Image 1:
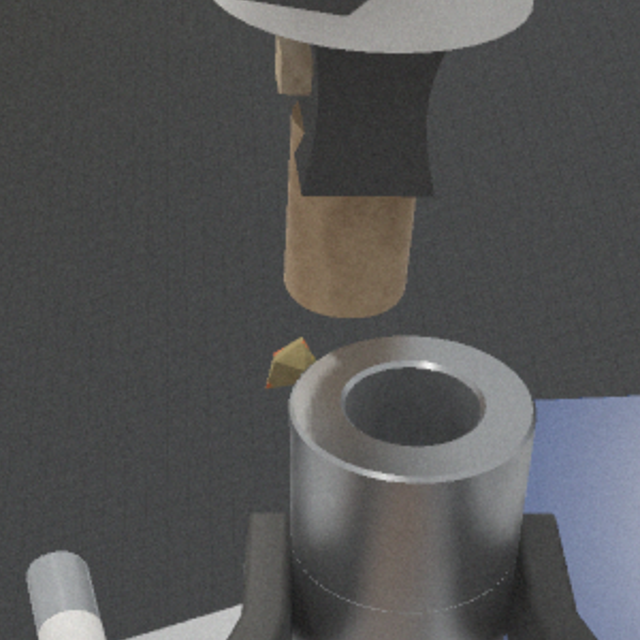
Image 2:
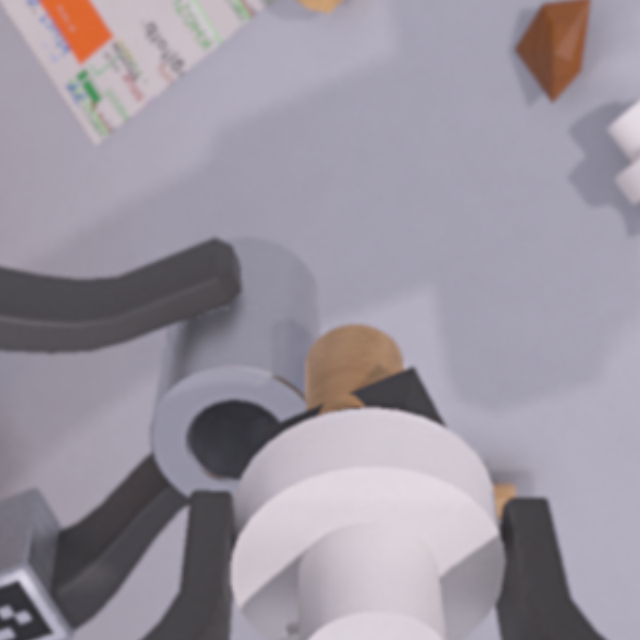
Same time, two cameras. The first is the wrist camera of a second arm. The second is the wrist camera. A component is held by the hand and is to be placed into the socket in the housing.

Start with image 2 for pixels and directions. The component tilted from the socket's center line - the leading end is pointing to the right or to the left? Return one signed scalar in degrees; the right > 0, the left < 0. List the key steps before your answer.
Leading end at [354, 364]
30 mm back along its center line: [363, 511]
If it were straight, that would be at [361, 500]
The difference has a component of 3.3 px to the right
At about 8.85 px/mm, that's 3.3 / 8.85 = 0.4 mm
Its tail end leans asin(0.4 / 30) = 1° that way, so its leading end points to the left
Answer: -1
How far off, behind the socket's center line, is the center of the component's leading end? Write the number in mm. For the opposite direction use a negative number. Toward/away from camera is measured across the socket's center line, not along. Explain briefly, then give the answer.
Image 2: leading end at [354, 364], socket at [236, 442]
Image 1: leading end at [344, 286], socket at [412, 401]
Let g be the gap along the axis, d the offset away from image 2's camera, and s the offset to the right in image 2
s ≈ 15.5 mm
In image 2 it looks -11.3 mm out along the axis: 0.56 g + 0.83 d - 0.06 s = -11.3
In image 1 it looks 11.6 mm out along the axis: 0.82 g - 0.17 d + 0.55 s = 11.6
Solving: g = 1.0 mm, d = -13.2 mm
Answer: -13.2
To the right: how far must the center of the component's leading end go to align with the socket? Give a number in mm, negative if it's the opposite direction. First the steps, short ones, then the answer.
Leading end at [354, 364], socket at [236, 442]
Gap along the axis ≈ 1.0 mm
Pushed straight in, it lands at [353, 360]
Its miss has a component of 116.0 px to the right
Scale that way ≈ 7.49 px/mm
Offset = 116.0 / 7.49 = 15.5 mm
Answer: -15.5
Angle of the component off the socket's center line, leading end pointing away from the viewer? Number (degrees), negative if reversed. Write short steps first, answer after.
If it were straight, the component would be seen about 30° from end-on
It's seen about 33° from end-on
Its tail end leans 33 - 30 = 3° away from the viewer, so its leading end points toward the viewer
Answer: -3
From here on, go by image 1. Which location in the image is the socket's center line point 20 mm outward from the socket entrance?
[425, 209]
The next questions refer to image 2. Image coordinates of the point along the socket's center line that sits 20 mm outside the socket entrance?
[229, 531]
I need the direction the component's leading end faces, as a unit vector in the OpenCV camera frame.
[-0.01, -0.66, 0.75]
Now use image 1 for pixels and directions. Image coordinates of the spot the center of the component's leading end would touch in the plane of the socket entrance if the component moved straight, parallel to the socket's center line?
[344, 294]
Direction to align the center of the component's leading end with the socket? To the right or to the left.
Right
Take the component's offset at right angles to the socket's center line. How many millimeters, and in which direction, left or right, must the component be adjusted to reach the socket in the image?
7.4 mm, right
